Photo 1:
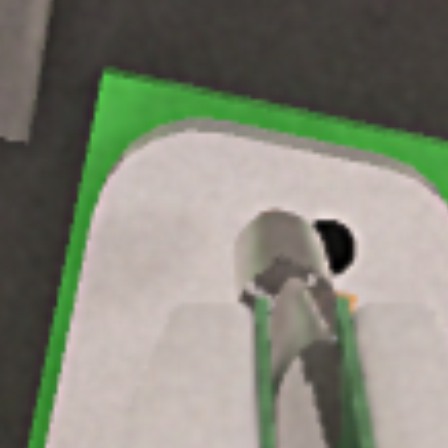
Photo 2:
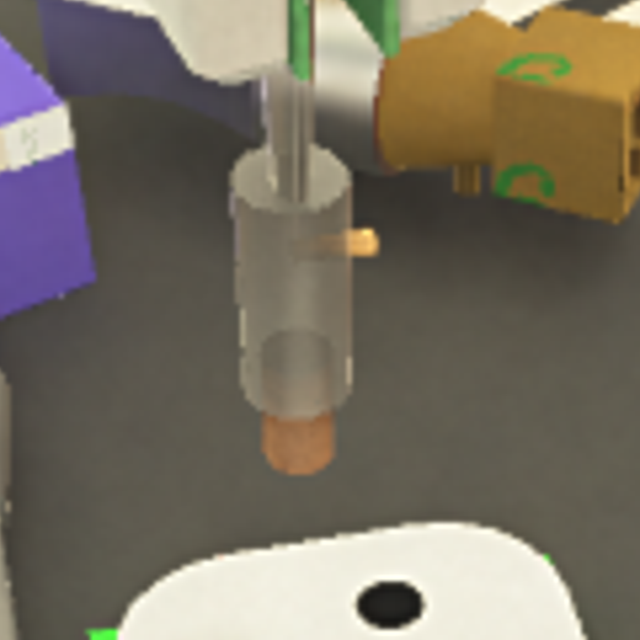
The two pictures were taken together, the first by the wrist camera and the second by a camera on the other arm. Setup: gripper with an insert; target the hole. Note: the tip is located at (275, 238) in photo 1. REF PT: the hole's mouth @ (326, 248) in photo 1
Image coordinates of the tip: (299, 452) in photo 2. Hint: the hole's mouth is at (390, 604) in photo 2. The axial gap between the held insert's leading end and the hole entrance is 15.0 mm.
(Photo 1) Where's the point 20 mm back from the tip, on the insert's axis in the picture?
(286, 298)
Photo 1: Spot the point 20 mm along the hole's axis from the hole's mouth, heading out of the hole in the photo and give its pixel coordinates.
(336, 297)
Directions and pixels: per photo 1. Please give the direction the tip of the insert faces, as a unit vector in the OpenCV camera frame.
[-0.07, -0.22, 0.97]
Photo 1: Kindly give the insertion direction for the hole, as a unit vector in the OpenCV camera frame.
[-0.04, -0.19, 0.98]
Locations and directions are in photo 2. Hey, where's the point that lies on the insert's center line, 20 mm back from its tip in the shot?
(292, 234)
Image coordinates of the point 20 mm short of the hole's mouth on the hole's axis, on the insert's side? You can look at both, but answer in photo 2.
(382, 414)
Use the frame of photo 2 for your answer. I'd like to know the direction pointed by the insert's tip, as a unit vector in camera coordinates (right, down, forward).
[0.00, 0.61, 0.79]
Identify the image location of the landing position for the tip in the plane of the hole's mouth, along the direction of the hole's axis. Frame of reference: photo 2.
(311, 591)
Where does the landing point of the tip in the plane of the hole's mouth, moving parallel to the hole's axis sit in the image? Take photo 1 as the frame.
(272, 205)
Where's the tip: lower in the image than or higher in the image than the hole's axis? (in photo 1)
Higher
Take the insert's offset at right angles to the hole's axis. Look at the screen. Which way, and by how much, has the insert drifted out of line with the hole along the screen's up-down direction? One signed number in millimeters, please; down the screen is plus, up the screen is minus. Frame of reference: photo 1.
-4.2 mm
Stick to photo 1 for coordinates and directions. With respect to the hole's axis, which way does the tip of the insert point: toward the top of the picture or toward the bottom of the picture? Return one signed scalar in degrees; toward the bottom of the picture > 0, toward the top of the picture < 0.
-2
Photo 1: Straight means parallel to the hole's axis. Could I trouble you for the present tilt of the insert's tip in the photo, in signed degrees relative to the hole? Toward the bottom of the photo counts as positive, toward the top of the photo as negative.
-2°
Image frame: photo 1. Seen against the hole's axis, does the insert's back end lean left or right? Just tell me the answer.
Right
